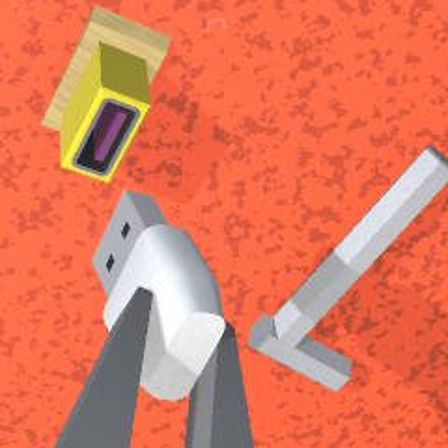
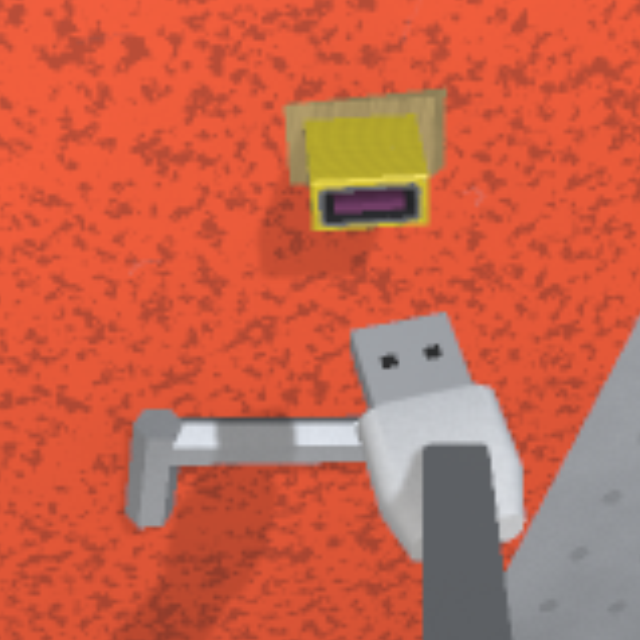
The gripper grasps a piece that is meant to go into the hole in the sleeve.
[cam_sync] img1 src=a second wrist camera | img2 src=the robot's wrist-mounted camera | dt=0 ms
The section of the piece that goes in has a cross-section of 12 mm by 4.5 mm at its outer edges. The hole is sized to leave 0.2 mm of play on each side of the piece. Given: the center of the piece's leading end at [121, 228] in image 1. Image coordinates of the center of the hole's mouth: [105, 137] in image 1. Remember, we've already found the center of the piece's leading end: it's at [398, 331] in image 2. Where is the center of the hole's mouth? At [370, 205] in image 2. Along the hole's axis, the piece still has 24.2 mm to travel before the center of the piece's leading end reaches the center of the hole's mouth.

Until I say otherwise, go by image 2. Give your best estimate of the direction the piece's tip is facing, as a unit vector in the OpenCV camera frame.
[-0.29, -0.76, 0.58]

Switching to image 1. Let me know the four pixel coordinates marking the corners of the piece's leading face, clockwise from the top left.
[124, 187], [153, 195], [119, 266], [90, 260]

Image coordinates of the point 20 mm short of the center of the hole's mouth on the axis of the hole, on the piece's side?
[109, 213]

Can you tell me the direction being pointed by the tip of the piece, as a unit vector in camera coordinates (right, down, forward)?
[-0.39, -0.51, 0.77]

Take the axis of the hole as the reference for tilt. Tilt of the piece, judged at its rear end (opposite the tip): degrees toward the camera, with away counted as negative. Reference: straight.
3.6°

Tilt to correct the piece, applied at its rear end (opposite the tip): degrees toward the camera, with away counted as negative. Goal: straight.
-3.6°

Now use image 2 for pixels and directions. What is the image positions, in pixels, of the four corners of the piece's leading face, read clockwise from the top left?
[349, 329], [446, 310], [444, 333], [349, 352]

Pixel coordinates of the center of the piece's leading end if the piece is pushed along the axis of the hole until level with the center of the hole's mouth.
[378, 211]

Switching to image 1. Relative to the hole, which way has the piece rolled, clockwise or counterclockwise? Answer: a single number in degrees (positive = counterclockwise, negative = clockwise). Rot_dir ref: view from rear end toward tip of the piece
0.1

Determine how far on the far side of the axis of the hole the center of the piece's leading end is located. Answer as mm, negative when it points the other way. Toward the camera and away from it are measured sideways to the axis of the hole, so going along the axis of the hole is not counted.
-0.5

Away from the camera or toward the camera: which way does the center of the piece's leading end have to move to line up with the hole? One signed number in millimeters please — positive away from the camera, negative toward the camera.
0.5

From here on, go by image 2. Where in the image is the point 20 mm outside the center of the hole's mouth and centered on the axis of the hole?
[385, 302]

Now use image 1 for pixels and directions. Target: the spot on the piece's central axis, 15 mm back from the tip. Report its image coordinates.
[152, 289]

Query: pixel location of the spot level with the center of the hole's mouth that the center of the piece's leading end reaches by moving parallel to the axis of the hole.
[115, 134]

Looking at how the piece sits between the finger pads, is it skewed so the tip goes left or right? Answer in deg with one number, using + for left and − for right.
17.3

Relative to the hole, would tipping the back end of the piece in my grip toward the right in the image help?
No

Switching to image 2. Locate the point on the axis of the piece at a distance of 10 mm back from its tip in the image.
[420, 397]

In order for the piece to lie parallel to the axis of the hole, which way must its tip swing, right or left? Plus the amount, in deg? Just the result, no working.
7.8° right

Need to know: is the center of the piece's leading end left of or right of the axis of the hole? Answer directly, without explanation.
right

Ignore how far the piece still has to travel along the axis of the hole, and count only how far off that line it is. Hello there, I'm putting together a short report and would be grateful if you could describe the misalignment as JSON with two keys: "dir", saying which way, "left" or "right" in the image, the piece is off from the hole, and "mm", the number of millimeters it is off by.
{"dir": "right", "mm": 1.0}
